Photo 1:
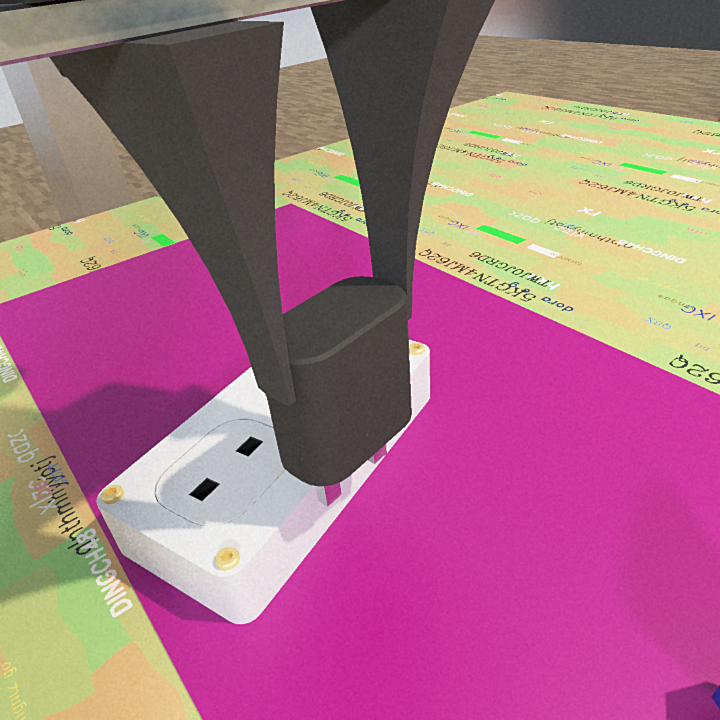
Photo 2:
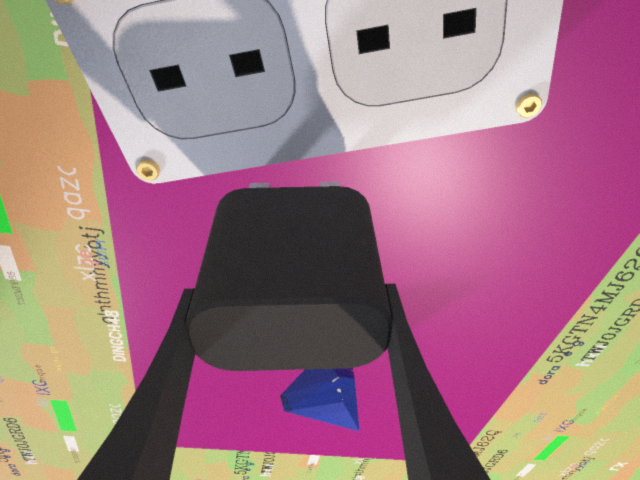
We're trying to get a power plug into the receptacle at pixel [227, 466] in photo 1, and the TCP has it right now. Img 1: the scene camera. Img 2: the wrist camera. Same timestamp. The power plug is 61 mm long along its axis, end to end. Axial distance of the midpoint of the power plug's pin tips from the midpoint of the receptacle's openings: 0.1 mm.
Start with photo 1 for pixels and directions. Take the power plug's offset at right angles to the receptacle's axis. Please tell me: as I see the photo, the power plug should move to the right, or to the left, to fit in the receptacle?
To the left

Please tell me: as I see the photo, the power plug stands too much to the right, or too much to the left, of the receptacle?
Too much to the right

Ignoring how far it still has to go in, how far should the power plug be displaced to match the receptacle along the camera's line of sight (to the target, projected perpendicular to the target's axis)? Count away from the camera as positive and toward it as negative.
+18 mm

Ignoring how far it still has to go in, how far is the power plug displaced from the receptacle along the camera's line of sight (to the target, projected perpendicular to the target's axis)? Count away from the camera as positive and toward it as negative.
-18 mm

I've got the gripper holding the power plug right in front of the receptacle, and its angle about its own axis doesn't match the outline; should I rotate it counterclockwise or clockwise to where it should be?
Rotate it 9° counterclockwise.

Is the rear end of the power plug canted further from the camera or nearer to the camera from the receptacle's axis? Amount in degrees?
0°
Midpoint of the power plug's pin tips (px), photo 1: [353, 477]
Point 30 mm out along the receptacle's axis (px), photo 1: [206, 397]
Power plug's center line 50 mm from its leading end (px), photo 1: [337, 347]
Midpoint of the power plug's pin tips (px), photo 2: [295, 186]
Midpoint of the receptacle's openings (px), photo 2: [207, 70]
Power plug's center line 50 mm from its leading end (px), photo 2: [291, 302]
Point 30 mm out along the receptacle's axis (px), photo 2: [183, 117]
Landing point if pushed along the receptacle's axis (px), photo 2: [295, 186]
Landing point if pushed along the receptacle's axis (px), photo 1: [354, 477]
